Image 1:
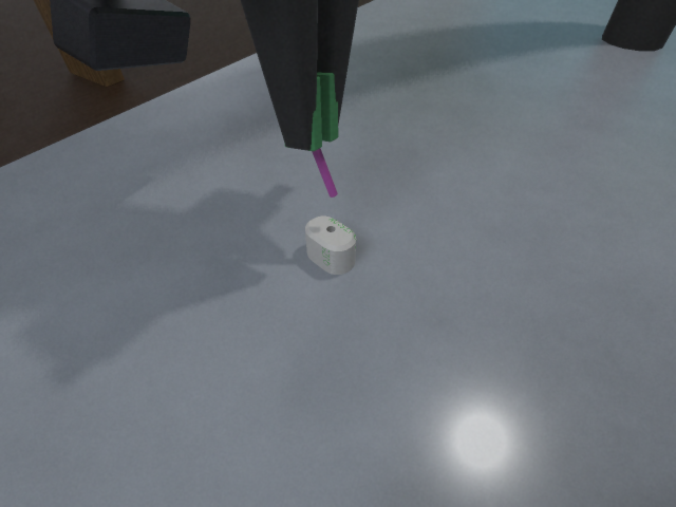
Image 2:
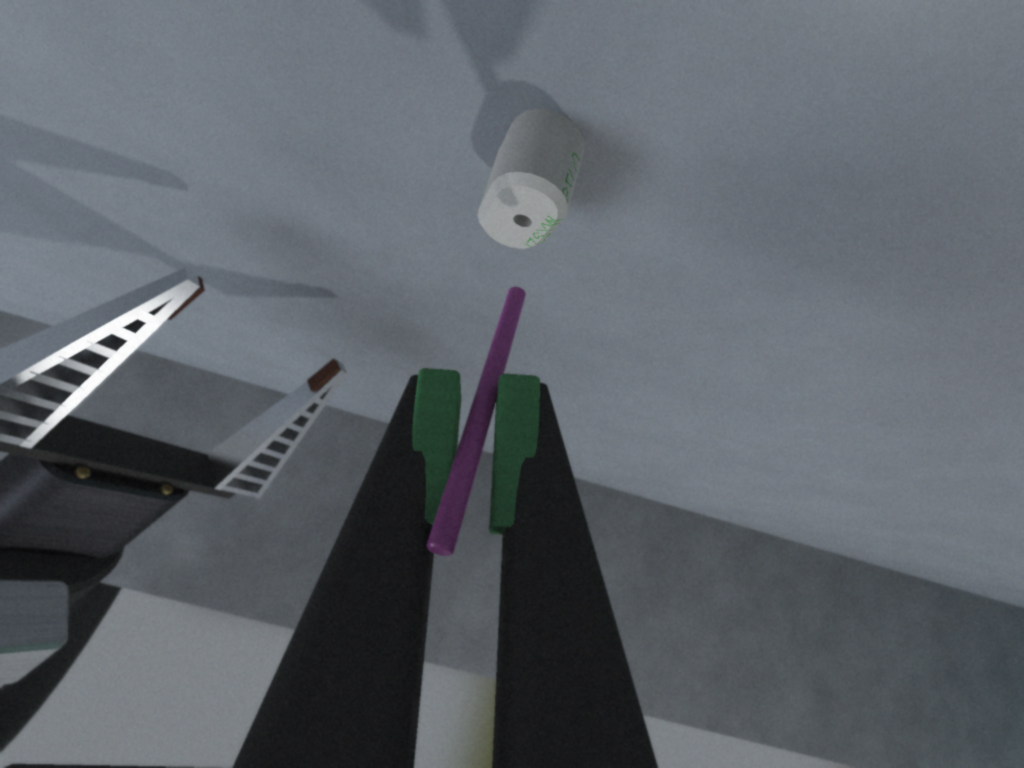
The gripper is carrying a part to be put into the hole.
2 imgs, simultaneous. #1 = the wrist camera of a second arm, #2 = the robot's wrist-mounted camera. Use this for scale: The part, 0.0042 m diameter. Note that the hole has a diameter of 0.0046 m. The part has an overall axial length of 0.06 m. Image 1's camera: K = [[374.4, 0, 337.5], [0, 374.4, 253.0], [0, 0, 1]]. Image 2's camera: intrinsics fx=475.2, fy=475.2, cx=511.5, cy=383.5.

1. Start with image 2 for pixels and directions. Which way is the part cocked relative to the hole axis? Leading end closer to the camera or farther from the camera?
farther
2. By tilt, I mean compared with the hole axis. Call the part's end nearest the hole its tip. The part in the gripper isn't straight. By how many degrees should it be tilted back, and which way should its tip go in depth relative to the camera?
22.0°, tip toward the camera
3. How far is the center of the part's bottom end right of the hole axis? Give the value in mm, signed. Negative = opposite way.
4
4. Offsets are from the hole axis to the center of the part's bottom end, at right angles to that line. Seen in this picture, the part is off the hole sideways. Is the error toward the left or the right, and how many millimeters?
Toward the right, 4 mm
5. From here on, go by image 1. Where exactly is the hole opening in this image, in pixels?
(331, 229)
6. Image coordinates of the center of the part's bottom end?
(333, 195)
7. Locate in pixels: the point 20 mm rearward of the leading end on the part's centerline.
(318, 156)
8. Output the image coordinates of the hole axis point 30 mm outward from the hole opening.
(330, 179)
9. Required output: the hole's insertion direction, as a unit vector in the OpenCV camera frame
[0.00, 0.68, 0.73]
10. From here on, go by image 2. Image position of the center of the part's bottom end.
(517, 293)
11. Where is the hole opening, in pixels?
(522, 220)
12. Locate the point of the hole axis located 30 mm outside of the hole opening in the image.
(488, 334)
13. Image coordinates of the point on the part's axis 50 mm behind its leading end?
(457, 492)
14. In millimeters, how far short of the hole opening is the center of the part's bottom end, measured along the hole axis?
19 mm
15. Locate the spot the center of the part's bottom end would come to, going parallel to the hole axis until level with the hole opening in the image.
(537, 224)
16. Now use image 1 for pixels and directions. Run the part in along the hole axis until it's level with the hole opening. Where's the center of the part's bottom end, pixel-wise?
(334, 224)
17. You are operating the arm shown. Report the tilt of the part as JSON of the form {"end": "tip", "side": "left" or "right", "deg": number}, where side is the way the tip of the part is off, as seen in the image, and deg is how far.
{"end": "tip", "side": "right", "deg": 18.8}
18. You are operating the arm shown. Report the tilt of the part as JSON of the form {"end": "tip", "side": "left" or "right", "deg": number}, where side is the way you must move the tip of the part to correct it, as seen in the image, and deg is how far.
{"end": "tip", "side": "left", "deg": 18.8}
